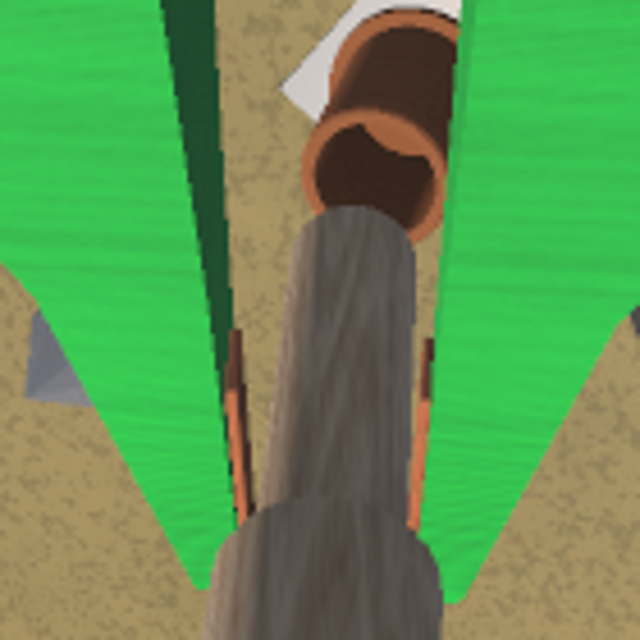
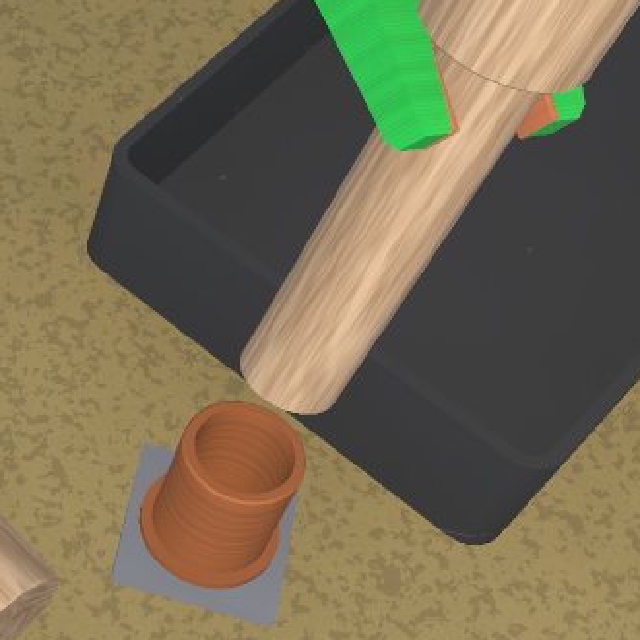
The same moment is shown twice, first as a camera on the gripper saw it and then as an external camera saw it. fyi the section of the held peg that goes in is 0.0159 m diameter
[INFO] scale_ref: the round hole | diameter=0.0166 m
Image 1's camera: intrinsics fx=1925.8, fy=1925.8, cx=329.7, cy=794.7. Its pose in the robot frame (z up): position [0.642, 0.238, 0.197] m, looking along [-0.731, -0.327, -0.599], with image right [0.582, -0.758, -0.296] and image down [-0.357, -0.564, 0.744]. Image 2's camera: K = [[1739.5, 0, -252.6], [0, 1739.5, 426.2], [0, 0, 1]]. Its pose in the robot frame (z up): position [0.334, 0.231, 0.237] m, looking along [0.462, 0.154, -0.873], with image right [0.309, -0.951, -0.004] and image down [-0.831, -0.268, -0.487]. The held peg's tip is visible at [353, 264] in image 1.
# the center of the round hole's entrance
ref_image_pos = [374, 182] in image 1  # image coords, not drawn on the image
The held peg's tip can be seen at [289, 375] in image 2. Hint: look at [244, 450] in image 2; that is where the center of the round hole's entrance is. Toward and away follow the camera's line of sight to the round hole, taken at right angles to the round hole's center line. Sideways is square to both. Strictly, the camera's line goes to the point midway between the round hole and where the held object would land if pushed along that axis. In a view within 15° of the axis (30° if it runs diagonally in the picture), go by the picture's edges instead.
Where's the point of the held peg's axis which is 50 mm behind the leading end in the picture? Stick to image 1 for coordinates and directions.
[333, 499]

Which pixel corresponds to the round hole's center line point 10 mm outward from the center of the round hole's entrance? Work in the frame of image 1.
[356, 221]

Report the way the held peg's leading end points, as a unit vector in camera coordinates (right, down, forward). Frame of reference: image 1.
[0.05, -0.69, 0.72]

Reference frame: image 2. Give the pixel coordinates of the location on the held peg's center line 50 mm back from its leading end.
[444, 128]

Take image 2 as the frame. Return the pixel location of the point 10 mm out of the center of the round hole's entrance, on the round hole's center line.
[260, 417]

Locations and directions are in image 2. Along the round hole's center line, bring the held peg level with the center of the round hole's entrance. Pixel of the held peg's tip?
[255, 446]

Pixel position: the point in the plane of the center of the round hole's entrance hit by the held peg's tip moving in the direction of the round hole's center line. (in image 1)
[390, 182]

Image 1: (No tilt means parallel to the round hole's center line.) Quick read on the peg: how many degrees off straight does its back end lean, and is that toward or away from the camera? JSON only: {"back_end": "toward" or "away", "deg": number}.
{"back_end": "toward", "deg": 7}

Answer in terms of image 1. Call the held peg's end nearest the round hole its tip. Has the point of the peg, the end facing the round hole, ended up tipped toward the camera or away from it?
Away from it

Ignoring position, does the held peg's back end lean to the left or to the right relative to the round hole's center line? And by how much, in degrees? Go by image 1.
Right, 10°

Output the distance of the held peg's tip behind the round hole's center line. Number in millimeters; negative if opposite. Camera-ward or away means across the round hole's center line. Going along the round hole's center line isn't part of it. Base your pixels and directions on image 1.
-1.0

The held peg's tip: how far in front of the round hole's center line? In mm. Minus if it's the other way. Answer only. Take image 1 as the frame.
1.0
